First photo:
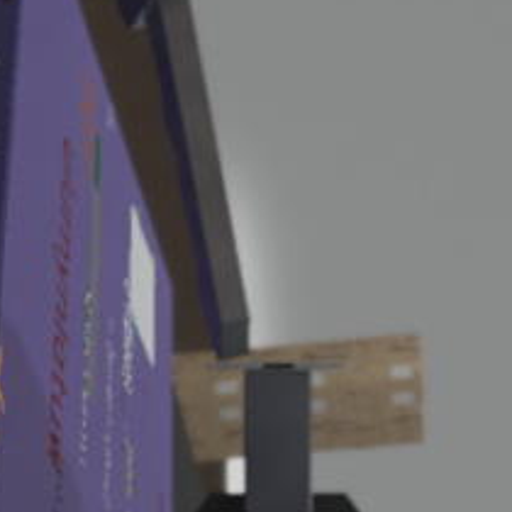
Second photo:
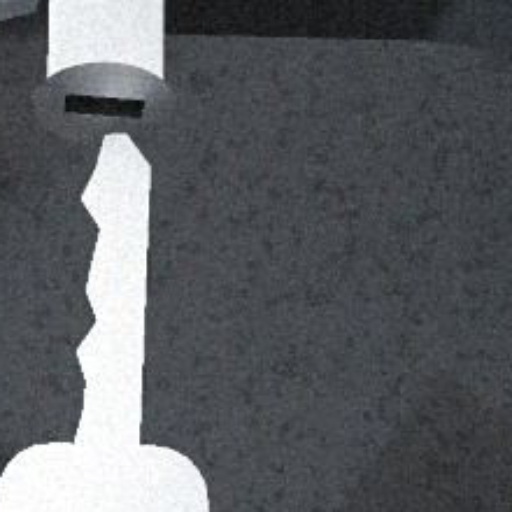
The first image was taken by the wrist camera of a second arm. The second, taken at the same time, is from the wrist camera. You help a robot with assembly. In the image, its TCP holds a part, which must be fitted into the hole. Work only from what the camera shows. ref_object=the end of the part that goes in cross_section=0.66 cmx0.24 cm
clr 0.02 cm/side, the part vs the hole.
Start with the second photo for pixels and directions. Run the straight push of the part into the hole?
No. Tilt the part's back end 11° toward the viewer, pivoting on its tip. Roll it 17° clockwise, as seen from its back end. Shift the part 1.3 mm to the left and 3.9 mm toward the viewer. Then slide it straight in.
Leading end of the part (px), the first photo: (233, 358)
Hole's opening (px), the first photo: (277, 366)
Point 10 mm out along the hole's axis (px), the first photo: (277, 246)
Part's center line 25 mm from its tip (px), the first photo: (172, 47)
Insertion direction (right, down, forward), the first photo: [0.00, 0.98, 0.18]
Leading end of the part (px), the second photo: (118, 139)
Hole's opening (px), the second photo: (104, 106)
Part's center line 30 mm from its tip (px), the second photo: (105, 465)
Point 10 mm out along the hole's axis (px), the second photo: (103, 211)
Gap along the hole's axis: 0.8 mm
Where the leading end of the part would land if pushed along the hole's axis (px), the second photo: (118, 131)
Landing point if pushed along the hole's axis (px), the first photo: (233, 367)
